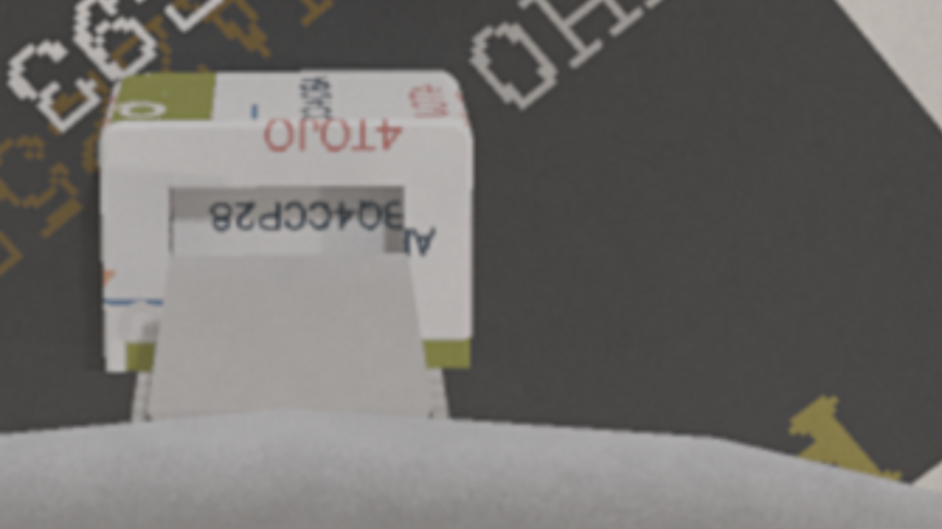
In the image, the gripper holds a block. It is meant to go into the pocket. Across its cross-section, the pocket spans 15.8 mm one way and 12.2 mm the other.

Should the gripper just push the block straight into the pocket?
Yes. It's lined up and straight, so guide it straight in.
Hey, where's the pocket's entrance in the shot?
[287, 272]
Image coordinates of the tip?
[289, 335]
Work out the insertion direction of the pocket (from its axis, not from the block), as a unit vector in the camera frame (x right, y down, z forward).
[0.00, -0.20, 0.98]
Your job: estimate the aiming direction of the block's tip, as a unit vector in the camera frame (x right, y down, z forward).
[0.00, -0.20, 0.98]
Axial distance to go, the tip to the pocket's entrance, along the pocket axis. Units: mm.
9.5 mm
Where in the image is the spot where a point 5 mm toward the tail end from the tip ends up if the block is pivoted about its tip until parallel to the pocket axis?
[289, 369]
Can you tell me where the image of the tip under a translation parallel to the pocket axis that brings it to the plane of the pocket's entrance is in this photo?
[289, 275]
